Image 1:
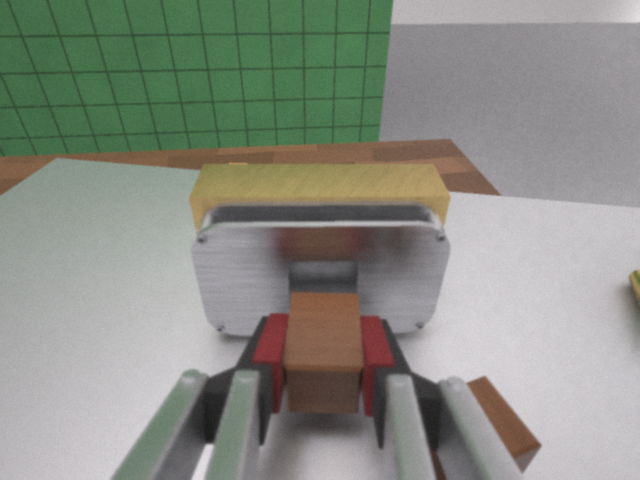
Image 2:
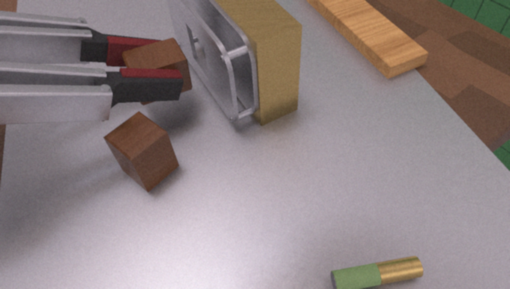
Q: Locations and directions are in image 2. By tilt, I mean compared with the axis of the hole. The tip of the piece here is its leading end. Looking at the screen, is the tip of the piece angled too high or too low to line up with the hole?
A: Too low
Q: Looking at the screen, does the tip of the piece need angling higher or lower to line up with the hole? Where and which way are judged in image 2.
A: Higher
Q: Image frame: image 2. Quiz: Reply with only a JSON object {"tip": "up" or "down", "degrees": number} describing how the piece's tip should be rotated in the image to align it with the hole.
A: {"tip": "up", "degrees": 4}
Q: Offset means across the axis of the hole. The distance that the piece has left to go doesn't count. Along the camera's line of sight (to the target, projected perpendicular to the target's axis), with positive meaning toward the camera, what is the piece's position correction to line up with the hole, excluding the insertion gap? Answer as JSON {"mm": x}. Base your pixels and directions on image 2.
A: {"mm": 2.4}
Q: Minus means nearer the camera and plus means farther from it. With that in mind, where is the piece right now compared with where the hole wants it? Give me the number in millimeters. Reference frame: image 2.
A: +2.4 mm
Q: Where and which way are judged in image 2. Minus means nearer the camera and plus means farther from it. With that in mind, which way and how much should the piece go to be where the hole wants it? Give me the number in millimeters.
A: -2.4 mm
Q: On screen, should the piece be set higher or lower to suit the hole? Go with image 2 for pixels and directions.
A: higher
